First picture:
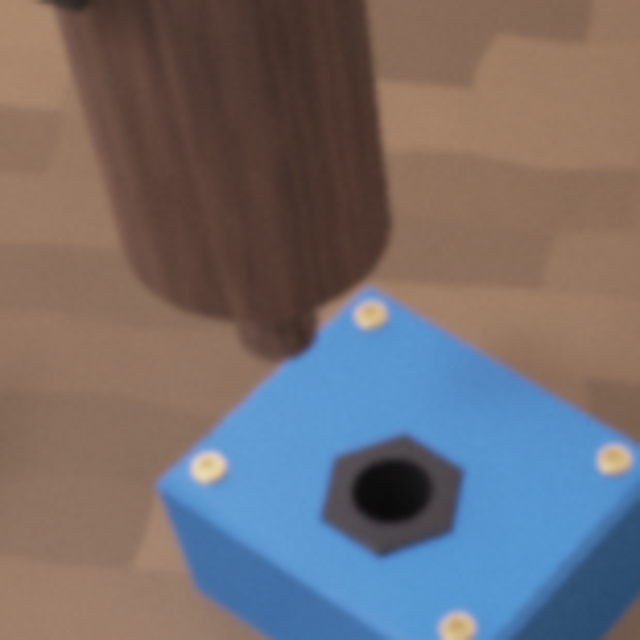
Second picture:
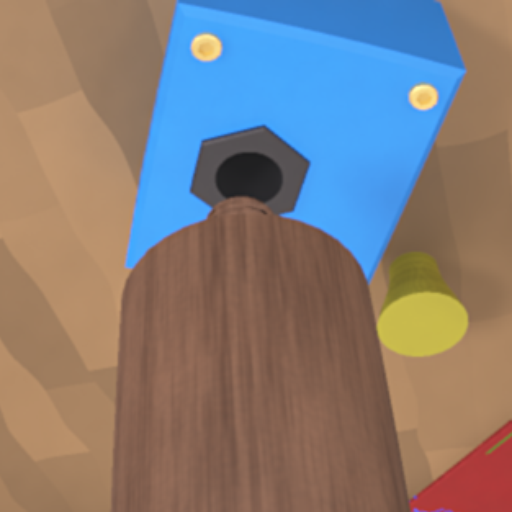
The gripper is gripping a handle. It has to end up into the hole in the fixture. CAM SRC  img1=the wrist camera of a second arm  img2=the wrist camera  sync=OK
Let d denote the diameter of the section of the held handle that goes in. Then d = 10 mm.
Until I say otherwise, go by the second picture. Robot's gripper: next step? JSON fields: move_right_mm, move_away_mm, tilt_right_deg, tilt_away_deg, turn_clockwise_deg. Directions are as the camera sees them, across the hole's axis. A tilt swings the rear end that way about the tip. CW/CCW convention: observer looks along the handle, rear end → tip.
{"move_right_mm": 1.2, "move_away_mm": 11.5, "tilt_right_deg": -3, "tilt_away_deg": 0, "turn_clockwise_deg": 0}

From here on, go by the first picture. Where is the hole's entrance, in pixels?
[392, 490]

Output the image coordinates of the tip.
[279, 335]

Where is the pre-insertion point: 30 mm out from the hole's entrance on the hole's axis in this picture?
[363, 335]

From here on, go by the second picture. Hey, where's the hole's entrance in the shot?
[249, 179]

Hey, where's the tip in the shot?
[240, 223]

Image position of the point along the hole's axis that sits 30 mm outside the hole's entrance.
[247, 305]

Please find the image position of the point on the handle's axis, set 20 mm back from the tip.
[247, 328]

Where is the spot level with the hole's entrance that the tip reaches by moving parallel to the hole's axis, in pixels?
[243, 121]

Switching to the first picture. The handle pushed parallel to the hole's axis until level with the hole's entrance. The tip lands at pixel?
[313, 468]
